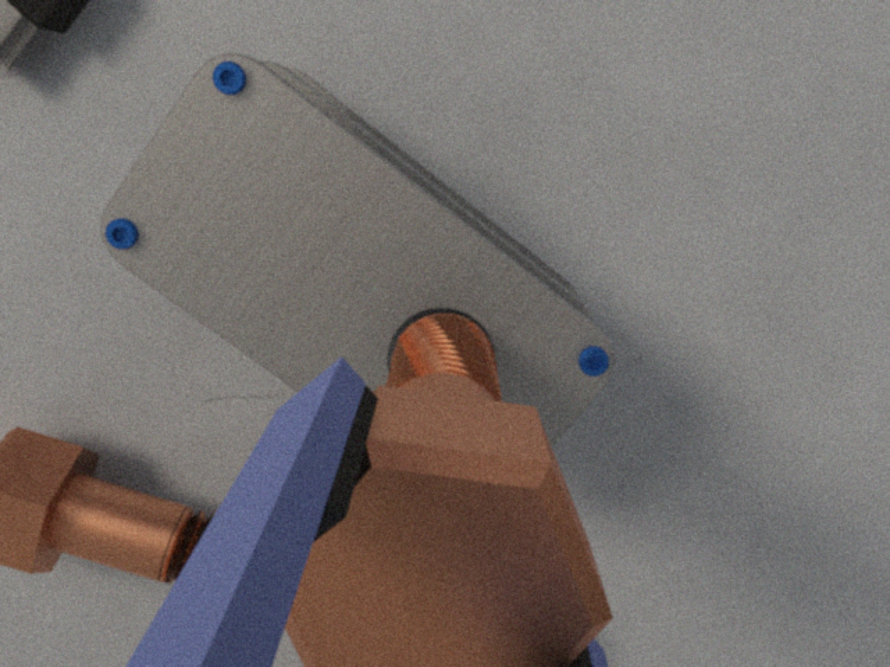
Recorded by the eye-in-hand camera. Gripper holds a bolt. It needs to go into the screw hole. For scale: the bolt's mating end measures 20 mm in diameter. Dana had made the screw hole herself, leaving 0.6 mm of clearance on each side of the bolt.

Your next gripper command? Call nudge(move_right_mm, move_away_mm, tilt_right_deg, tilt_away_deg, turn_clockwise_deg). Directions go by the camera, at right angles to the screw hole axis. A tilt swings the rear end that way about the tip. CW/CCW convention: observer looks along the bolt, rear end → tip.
nudge(-0.5, 0.1, 0, 0, 0)
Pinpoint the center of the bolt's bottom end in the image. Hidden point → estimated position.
x=444, y=360
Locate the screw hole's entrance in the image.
x=441, y=360
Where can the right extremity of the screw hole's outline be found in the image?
x=495, y=361
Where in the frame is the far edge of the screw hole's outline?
x=440, y=411
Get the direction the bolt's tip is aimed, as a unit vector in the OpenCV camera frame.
[0.01, -0.25, 0.97]
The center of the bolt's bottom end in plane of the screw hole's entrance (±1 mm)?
Yes
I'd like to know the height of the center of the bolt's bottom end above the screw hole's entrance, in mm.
0.2
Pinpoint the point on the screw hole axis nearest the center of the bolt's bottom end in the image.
x=441, y=360
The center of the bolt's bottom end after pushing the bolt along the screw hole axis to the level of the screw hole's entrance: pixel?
x=444, y=360
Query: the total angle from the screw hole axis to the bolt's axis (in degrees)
0
